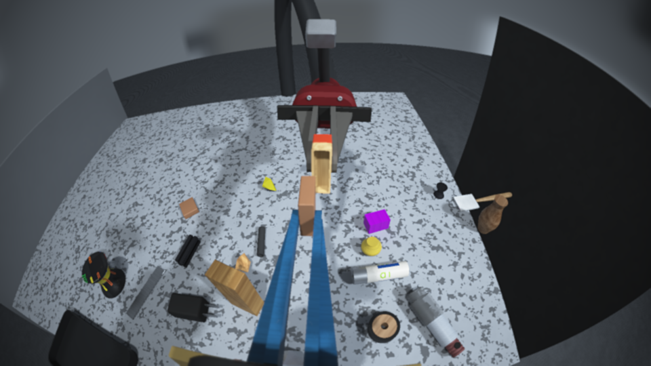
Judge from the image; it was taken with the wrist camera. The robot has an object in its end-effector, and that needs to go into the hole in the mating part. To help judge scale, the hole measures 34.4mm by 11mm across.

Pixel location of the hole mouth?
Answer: (321,172)
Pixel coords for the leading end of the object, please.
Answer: (308,192)
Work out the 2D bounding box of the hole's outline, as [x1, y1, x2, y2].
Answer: [313, 150, 330, 192]
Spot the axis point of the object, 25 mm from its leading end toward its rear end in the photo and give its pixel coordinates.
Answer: (306,219)
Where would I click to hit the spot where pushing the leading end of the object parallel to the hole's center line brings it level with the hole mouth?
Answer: (308,190)
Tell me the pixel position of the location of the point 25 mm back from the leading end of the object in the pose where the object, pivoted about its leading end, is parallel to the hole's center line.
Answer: (306,215)
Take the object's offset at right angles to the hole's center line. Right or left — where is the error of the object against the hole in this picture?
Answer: Left
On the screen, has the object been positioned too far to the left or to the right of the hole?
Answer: It has been positioned too far to the left.
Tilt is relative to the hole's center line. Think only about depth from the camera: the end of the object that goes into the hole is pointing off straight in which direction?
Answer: Toward the camera
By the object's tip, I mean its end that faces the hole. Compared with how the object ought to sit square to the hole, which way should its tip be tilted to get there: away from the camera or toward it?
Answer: Away from the camera
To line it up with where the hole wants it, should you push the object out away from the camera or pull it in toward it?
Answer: Pull in
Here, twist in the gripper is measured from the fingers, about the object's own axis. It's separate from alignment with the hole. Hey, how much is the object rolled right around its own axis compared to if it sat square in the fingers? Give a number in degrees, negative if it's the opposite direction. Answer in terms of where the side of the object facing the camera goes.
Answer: 0
